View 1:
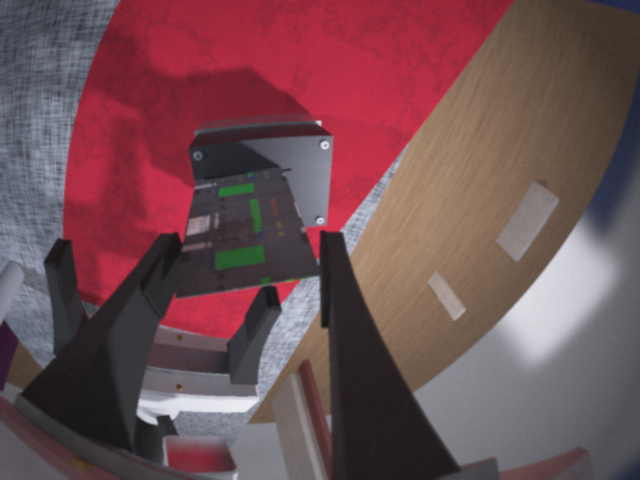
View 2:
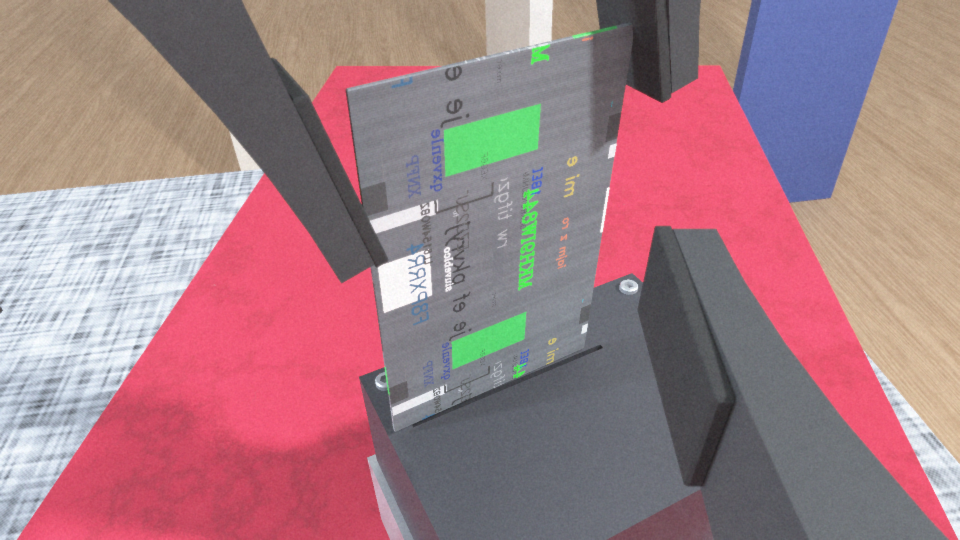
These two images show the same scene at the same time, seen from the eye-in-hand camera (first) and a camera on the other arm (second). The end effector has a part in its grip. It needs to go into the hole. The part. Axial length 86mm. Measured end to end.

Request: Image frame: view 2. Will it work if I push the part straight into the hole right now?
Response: Not yet. Tilt the part's rear end 2° left and 3° away from the camera, pivoting on its tip. Turn it 2° clockwise, as seen from its rear end. Shift the part 0.4 cm right and 0.2 cm away from the camera. Then slide it straight in.
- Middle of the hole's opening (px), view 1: [247, 173]
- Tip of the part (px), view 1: [239, 175]
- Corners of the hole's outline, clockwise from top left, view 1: [204, 177], [289, 168], [289, 170], [205, 179]
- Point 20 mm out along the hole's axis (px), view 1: [248, 187]
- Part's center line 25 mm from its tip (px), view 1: [240, 196]
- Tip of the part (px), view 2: [494, 386]
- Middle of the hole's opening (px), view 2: [512, 383]
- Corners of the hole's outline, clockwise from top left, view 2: [414, 421], [597, 345], [600, 349], [416, 426]
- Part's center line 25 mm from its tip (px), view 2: [496, 315]
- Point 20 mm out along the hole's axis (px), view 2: [511, 325]
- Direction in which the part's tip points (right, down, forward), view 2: [0.00, 0.75, 0.66]
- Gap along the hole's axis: 0.1 cm
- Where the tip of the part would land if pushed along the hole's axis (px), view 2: [494, 390]
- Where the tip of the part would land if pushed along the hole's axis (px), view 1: [239, 174]
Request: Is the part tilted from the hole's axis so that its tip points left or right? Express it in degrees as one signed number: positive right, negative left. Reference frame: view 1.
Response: -1
